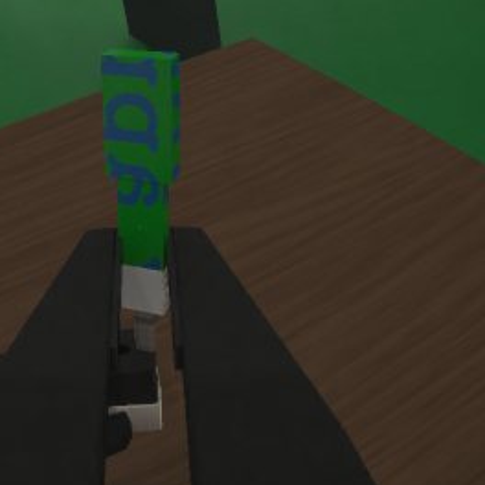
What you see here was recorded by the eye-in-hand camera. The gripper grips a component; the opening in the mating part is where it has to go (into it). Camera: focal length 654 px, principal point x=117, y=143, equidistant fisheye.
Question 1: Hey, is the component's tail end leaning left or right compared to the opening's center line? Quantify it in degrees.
6° right
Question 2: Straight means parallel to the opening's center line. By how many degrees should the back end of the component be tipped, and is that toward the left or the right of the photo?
6°, toward the left.
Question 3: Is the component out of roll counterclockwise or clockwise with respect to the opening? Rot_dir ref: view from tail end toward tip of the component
clockwise
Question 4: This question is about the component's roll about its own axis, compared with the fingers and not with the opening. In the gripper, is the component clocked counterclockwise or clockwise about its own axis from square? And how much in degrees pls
Hard to tell from this view: somewhere between 29° clockwise and 0°. A closer look or another angle would help.
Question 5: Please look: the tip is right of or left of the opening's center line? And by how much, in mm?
6.0 mm right
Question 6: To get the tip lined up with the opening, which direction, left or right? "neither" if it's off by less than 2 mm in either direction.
left
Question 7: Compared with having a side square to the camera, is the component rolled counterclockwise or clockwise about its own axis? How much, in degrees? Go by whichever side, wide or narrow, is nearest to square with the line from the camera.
Can't tell exactly from this view: probably between 32° clockwise and 4° clockwise. I'd look again from closer, or from another side.
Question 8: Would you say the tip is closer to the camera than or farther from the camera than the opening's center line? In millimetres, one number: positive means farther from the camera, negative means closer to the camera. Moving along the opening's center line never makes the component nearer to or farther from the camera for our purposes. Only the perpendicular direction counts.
-2.2
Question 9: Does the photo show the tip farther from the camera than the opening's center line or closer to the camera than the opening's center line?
closer
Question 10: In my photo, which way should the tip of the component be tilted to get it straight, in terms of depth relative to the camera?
Away from the camera
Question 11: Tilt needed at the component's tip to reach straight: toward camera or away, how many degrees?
Away, 9°
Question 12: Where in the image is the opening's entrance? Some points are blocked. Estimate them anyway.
x=119, y=349
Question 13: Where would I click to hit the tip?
x=145, y=347
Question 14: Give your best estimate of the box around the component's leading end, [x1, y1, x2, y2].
[135, 342, 156, 352]
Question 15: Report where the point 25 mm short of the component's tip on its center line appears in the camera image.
x=144, y=253
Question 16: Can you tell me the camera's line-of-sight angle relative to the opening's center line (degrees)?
41
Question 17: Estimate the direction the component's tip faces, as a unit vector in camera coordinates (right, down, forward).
[0.03, 0.93, 0.36]
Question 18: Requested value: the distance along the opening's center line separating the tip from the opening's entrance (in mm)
1.7
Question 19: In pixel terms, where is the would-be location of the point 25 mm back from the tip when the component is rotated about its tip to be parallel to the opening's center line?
x=133, y=266
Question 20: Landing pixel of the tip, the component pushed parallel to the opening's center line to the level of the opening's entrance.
x=146, y=352
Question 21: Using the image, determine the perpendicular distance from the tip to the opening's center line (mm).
6.4
